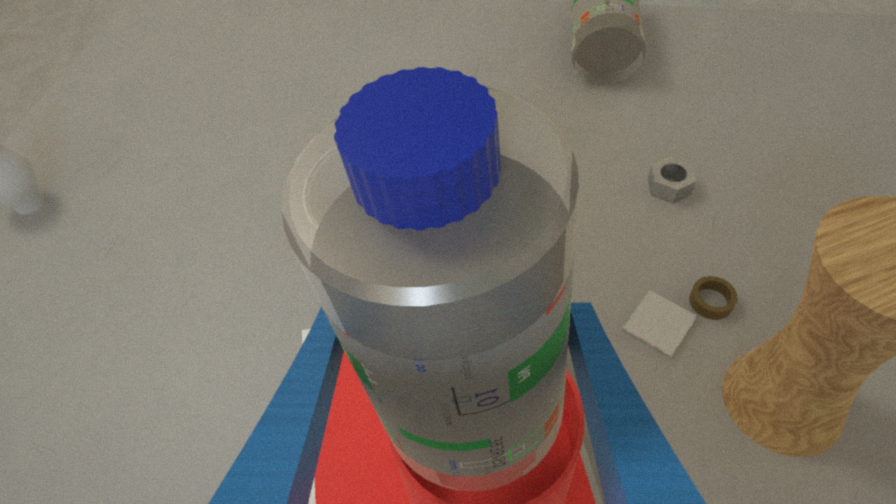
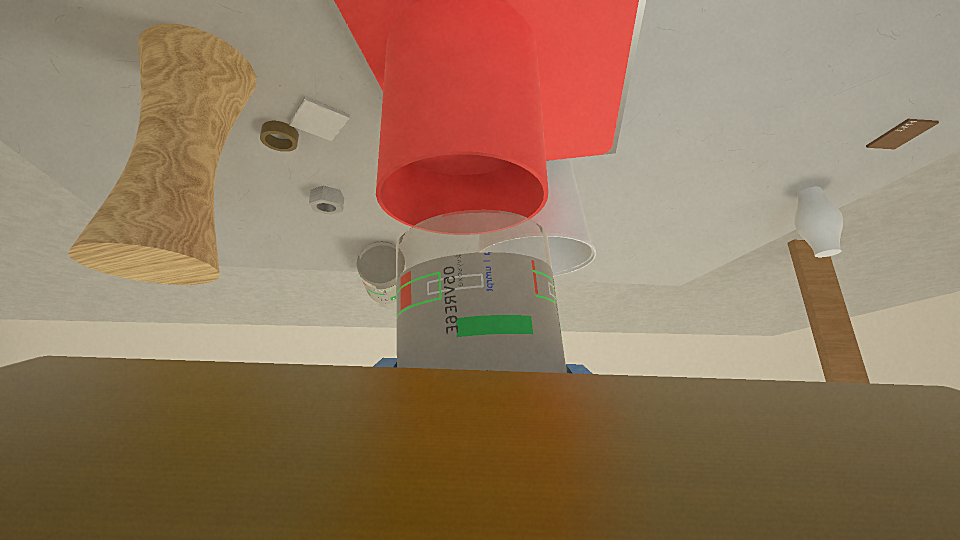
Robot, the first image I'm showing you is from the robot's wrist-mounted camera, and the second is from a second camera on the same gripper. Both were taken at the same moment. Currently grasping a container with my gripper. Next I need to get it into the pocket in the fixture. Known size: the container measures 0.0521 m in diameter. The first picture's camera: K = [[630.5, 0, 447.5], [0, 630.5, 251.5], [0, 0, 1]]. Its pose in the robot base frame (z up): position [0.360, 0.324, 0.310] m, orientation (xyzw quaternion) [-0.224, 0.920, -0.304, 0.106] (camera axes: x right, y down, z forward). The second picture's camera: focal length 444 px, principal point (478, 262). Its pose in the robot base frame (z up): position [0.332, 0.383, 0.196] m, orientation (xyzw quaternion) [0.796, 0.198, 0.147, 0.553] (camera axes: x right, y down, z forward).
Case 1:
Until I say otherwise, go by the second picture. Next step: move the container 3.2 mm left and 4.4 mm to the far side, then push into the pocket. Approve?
Not yet. Swing the container's back end 3.3 degrees left, pivoting on its leading end. Then make that move, and guide it straight in.
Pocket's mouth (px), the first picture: (484, 413)
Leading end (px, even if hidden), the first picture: (473, 402)
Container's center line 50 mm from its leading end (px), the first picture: (455, 313)
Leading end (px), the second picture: (471, 241)
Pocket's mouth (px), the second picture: (462, 200)
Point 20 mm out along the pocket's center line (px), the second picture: (462, 250)
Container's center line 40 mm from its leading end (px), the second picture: (480, 357)
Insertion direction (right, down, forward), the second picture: [-0.02, -0.94, 0.35]
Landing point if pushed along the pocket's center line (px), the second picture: (471, 194)
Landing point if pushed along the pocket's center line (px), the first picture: (474, 426)
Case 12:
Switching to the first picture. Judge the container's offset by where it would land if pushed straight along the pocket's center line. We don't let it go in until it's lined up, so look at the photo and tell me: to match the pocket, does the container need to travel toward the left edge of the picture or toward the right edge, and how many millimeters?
Toward the right edge, 3.3 mm
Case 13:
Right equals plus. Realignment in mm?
3.3 mm
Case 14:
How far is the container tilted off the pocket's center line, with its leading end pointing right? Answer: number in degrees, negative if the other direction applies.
3.3
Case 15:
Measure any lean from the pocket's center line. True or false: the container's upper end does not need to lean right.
false
